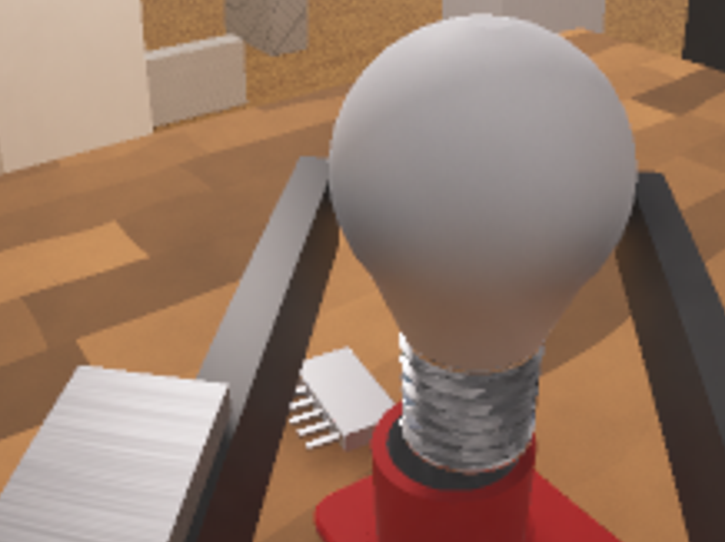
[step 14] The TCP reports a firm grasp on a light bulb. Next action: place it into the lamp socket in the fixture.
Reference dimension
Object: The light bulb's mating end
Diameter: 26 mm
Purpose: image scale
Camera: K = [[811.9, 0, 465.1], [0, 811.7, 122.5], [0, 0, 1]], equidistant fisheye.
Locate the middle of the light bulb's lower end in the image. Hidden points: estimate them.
(467,429)
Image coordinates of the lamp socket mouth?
(454,441)
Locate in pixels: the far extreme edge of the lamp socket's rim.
(456,398)
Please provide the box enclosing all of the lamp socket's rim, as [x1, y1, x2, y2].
[386, 398, 521, 491]
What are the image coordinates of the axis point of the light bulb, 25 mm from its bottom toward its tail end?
(473,327)
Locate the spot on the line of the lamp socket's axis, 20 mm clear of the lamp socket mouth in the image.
(457,364)
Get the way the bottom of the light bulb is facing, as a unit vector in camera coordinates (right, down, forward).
[-0.04, 0.93, 0.37]
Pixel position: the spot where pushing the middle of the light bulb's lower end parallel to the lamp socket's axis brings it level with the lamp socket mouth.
(466,442)
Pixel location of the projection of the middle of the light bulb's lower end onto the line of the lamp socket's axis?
(454,429)
